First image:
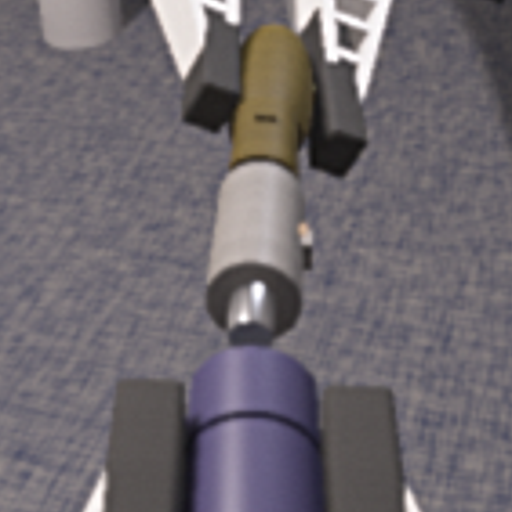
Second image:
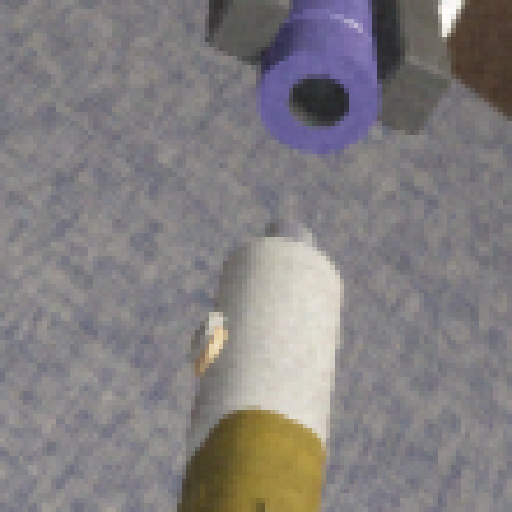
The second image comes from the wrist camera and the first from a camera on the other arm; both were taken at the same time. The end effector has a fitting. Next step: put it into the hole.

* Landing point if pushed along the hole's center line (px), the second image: [287, 157]
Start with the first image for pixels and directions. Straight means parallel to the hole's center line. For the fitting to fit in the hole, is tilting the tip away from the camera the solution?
Yes
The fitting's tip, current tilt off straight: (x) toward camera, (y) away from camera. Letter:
x
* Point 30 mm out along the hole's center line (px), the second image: [324, 303]
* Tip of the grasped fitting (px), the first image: [250, 338]
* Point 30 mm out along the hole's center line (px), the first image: [254, 181]
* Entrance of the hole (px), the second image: [318, 102]
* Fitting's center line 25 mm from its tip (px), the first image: [261, 203]
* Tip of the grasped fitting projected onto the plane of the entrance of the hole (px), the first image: [249, 446]
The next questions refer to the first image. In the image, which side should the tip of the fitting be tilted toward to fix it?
Right
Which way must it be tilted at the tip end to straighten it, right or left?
right
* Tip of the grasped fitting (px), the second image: [287, 239]
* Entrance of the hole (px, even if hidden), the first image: [253, 393]
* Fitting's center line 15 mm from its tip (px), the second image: [269, 360]
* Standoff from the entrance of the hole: 13.2 mm
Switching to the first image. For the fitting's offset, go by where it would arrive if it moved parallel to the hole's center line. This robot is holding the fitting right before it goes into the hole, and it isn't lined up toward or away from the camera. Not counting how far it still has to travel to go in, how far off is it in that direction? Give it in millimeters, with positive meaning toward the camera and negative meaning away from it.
-7.2 mm
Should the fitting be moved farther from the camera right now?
No
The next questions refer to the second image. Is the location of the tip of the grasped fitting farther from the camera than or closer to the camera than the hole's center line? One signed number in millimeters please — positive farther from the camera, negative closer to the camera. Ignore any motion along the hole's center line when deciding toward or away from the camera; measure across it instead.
+6.5
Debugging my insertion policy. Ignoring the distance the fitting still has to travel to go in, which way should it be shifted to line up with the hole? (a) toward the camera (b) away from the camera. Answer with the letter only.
a
